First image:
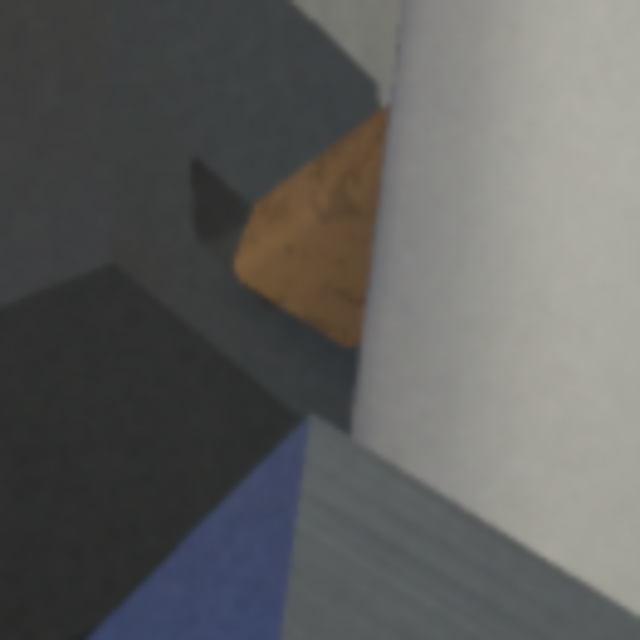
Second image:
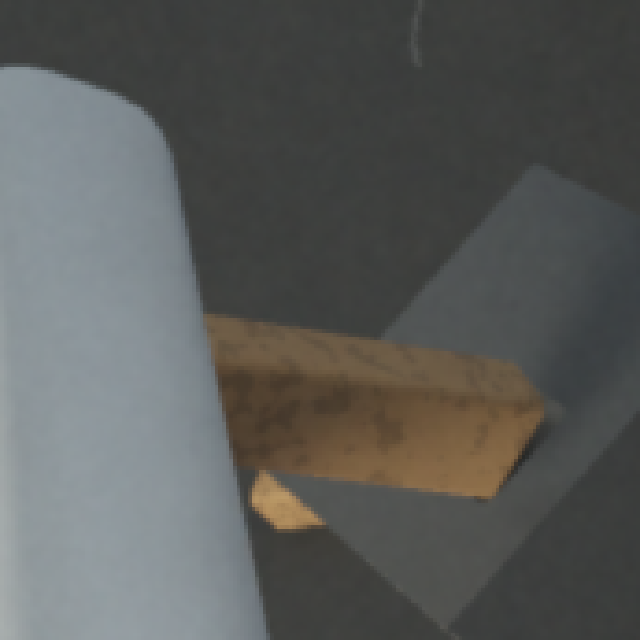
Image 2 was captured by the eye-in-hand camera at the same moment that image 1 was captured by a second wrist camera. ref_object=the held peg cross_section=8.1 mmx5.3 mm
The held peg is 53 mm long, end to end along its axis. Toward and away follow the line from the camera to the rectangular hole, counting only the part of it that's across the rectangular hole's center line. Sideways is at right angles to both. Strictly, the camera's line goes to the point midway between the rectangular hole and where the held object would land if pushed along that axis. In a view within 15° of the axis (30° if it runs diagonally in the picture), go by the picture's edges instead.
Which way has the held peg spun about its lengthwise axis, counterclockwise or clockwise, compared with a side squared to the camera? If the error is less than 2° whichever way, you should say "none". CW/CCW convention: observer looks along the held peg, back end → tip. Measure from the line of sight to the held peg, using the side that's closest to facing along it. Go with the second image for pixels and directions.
Clockwise

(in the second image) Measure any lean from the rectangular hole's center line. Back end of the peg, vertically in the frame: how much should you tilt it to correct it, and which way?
27°, up

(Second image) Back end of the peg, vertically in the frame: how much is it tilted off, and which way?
27°, down

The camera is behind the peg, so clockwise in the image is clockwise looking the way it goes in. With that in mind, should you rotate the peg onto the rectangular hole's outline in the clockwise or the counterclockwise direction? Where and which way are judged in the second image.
Rotate it in the counterclockwise direction.

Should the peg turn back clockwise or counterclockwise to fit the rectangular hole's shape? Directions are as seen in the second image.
counterclockwise

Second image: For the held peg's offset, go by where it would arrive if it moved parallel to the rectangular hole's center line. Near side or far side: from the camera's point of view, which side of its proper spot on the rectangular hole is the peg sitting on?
Near side

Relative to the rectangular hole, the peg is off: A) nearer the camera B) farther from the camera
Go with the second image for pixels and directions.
A
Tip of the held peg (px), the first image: [309, 272]
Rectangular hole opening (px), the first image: [234, 232]
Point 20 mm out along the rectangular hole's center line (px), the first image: [575, 98]
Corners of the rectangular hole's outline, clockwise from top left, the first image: [190, 150], [272, 224], [278, 313], [194, 240]
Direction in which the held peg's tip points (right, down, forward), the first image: [-0.60, 0.48, 0.64]
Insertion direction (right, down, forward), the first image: [-0.89, 0.37, 0.25]
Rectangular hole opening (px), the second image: [507, 444]
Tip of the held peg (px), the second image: [498, 429]
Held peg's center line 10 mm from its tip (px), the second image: [375, 412]
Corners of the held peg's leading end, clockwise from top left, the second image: [508, 354], [549, 406], [488, 503], [450, 451]
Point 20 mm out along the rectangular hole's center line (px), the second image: [314, 264]
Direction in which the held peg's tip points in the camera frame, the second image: [0.88, 0.14, 0.46]
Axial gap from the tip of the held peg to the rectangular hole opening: 4 mm
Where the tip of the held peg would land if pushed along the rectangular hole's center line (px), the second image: [538, 466]
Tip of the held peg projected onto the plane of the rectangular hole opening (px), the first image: [237, 300]
